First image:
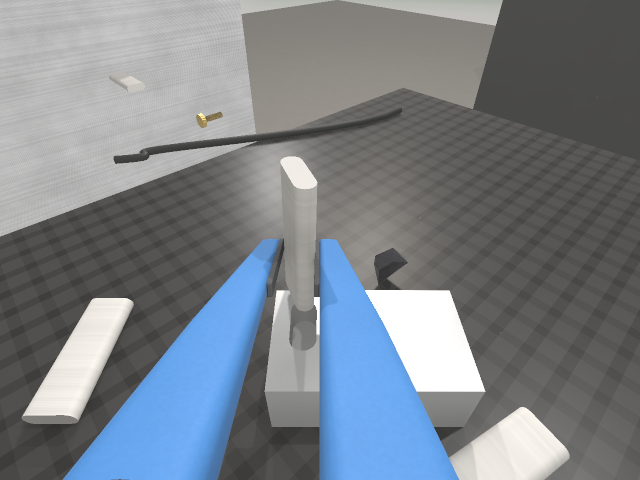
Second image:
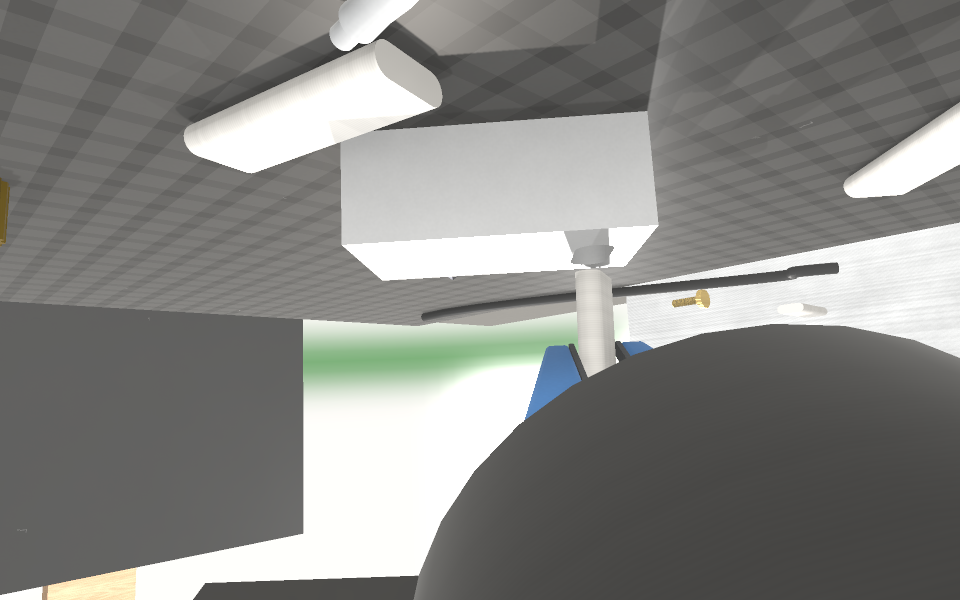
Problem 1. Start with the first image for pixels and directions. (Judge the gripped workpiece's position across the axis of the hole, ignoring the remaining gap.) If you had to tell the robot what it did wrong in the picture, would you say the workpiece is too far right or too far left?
I'd say it's too far left.
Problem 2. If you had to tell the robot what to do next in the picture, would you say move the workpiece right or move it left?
I'd say move it right.
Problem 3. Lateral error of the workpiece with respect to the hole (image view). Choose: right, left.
Left
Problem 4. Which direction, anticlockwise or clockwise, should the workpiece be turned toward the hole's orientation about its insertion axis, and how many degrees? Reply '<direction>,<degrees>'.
clockwise,21
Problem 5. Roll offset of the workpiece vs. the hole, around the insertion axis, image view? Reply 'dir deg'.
ccw 21
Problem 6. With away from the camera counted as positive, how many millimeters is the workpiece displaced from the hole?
12.9 mm
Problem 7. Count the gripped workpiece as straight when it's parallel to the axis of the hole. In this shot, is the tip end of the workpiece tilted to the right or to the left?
It's tilted to the left.
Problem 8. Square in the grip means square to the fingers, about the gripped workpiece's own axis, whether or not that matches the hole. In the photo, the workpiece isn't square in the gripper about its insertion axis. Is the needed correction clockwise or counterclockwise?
Clockwise
